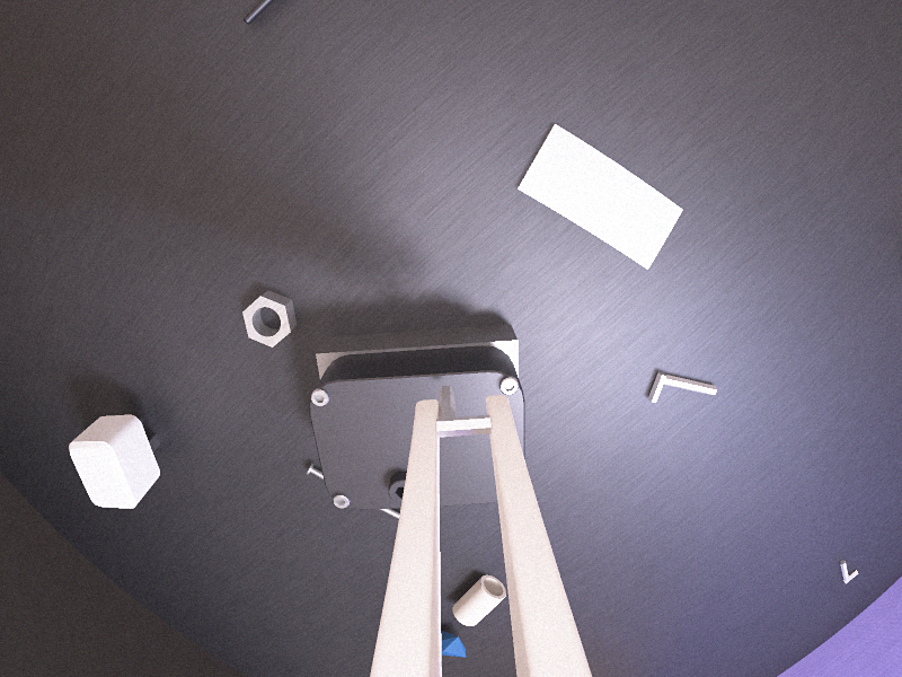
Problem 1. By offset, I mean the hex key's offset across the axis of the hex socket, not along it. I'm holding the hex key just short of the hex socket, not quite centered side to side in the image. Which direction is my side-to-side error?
Rightward.

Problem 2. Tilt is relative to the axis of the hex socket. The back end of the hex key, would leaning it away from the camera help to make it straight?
Yes

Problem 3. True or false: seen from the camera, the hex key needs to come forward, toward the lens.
False

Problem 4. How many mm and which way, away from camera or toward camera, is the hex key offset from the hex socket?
43.0 mm toward the camera.

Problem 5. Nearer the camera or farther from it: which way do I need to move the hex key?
Farther from it.
